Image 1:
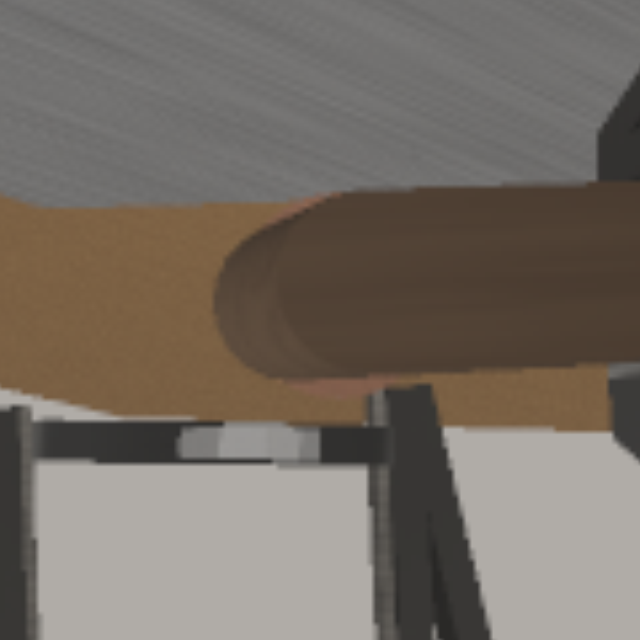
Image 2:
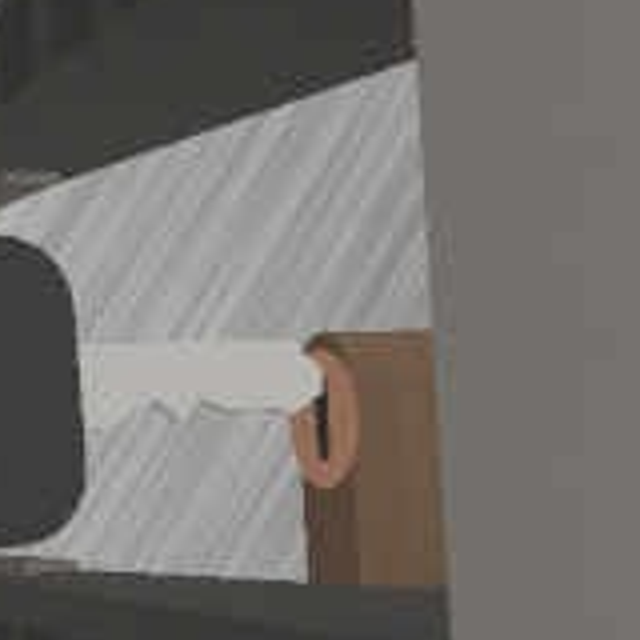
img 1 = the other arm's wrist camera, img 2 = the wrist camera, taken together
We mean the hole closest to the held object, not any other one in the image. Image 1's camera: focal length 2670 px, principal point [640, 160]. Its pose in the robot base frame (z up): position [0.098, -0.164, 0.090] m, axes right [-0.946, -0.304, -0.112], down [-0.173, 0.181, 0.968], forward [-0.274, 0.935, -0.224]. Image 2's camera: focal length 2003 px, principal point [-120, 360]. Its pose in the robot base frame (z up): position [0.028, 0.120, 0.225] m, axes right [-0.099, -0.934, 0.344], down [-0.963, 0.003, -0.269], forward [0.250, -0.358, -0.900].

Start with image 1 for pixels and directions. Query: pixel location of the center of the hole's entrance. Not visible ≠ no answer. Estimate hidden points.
[340, 295]
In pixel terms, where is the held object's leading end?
[283, 443]
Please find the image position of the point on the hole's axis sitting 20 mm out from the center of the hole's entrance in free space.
[289, 309]
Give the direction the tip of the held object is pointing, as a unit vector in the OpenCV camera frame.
[0.29, -0.10, -0.95]
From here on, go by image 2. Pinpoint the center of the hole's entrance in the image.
[322, 418]
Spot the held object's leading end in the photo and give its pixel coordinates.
[316, 381]
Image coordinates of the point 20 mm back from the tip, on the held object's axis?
[116, 387]
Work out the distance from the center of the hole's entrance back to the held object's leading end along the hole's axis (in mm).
5.7 mm
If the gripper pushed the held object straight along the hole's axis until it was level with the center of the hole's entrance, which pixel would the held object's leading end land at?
[370, 379]
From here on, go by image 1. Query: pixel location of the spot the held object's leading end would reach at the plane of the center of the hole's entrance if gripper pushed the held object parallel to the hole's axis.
[297, 444]
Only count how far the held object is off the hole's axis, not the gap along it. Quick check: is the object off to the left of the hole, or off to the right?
It's off to the left.
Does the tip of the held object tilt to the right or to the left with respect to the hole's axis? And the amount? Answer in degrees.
0°
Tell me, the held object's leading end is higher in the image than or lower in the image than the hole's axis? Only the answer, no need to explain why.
Lower
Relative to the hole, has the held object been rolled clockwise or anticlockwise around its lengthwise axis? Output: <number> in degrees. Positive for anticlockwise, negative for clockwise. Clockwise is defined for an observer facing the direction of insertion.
4
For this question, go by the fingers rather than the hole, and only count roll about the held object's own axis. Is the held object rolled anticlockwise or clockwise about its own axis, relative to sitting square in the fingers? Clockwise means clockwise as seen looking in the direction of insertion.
Anticlockwise
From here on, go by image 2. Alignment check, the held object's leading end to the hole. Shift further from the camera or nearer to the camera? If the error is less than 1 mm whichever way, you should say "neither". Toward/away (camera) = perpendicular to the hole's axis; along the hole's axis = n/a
Further
